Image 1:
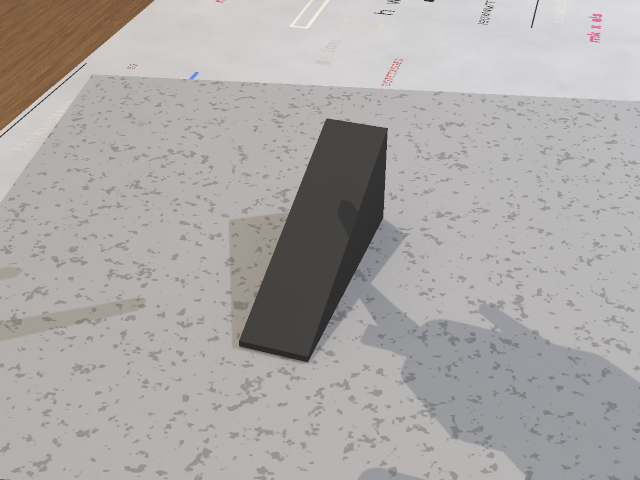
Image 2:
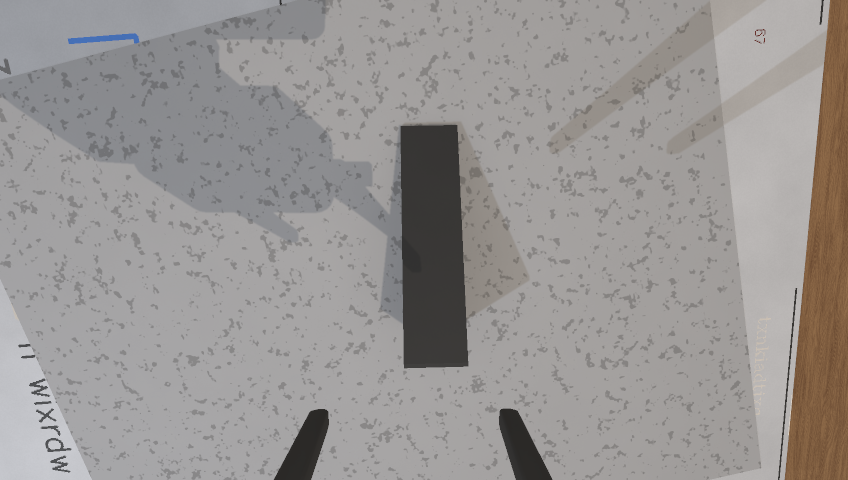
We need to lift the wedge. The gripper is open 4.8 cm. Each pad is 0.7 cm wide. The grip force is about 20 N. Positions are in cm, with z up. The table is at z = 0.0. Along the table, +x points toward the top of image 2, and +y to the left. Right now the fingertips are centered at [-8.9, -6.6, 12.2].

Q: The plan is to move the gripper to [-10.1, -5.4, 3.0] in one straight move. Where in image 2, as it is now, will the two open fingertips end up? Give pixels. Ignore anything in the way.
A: [342, 328] and [438, 328]

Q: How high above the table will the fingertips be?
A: 3.0 cm

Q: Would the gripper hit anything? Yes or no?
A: Yes

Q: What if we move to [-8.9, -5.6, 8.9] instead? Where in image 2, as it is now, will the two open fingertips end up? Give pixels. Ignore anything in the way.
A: [320, 363] and [454, 363]

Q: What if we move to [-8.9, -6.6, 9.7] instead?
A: [343, 374] and [485, 374]

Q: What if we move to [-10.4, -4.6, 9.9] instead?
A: [285, 418] and [426, 418]

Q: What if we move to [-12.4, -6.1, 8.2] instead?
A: [339, 437] and [463, 436]

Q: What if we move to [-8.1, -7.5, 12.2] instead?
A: [360, 390] and [532, 390]

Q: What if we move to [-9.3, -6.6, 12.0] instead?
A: [330, 427] and [497, 426]

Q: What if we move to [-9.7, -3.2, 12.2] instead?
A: [209, 445] and [379, 444]
